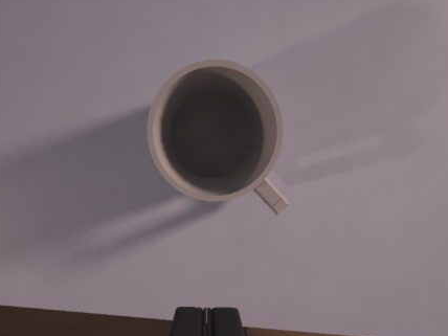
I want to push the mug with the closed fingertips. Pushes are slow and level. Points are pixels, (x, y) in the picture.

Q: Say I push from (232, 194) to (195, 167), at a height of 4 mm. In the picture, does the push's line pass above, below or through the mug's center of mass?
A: Below it

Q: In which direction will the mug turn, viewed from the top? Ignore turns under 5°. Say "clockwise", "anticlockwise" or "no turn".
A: clockwise
